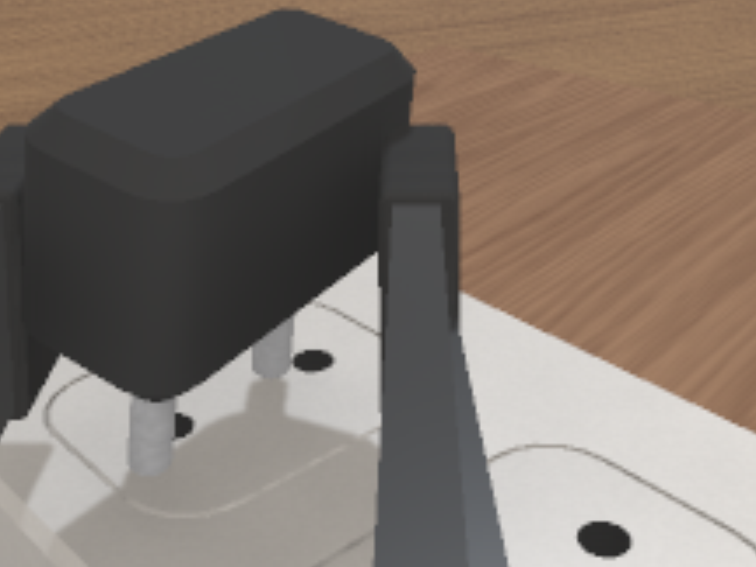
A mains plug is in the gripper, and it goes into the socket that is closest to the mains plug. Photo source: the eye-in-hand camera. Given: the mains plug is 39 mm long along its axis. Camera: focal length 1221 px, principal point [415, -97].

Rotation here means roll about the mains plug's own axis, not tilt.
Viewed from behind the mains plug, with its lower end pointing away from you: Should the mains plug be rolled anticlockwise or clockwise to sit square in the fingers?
Anticlockwise
